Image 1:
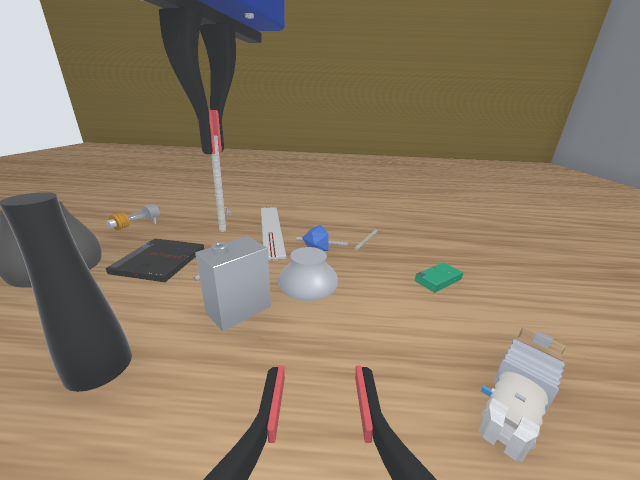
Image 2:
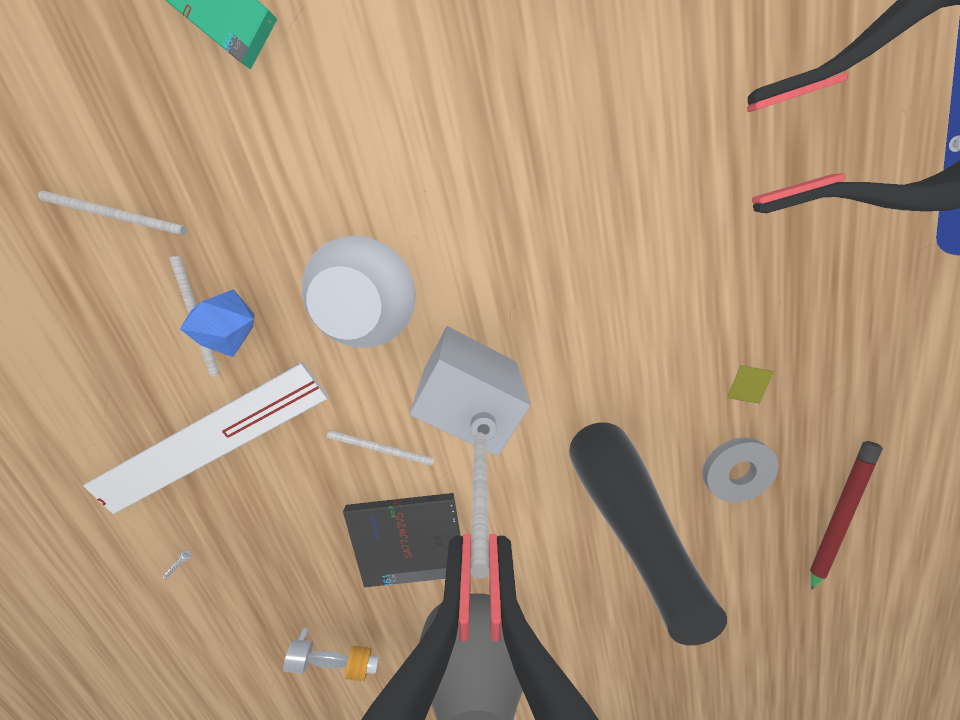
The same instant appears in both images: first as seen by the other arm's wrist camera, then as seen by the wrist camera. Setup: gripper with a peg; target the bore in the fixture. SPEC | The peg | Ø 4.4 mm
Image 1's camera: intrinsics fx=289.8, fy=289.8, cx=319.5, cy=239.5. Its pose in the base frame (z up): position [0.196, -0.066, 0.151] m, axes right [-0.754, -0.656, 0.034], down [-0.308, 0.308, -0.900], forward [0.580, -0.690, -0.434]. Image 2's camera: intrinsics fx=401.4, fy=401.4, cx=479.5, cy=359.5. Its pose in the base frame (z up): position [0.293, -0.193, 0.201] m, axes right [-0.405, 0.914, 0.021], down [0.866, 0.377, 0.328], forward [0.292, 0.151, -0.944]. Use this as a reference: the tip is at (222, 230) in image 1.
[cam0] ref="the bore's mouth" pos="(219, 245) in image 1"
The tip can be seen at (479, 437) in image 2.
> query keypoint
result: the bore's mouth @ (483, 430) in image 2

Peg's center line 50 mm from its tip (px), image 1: (215, 153)
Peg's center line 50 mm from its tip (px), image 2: (479, 537)
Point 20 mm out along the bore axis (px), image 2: (485, 458)
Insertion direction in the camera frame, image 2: [-0.02, -0.33, 0.94]
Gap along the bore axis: 11.0 mm
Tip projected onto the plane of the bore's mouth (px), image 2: (479, 423)
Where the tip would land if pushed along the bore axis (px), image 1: (224, 244)
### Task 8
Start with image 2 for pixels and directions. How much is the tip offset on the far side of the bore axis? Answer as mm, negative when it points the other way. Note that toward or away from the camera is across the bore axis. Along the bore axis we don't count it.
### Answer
-3.0
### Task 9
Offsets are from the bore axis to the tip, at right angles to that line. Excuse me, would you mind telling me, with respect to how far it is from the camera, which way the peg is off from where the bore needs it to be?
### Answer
Too near the camera
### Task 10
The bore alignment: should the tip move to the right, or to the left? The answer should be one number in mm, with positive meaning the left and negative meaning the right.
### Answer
-1.6
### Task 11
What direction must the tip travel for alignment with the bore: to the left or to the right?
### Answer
Right
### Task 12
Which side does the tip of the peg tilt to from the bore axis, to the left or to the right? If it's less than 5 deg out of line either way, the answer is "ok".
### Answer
ok
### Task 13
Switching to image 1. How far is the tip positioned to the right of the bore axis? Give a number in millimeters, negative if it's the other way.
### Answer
+3.4
